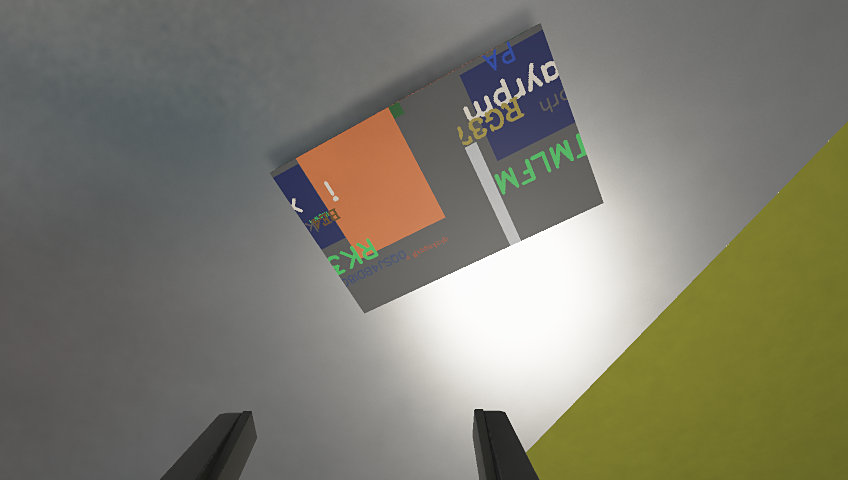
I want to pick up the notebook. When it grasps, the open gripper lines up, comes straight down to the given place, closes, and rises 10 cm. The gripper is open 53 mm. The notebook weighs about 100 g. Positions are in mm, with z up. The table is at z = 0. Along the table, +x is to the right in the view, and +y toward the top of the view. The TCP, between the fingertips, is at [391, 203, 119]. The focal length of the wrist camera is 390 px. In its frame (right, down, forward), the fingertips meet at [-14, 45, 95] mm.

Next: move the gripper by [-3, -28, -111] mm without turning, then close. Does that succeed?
No.
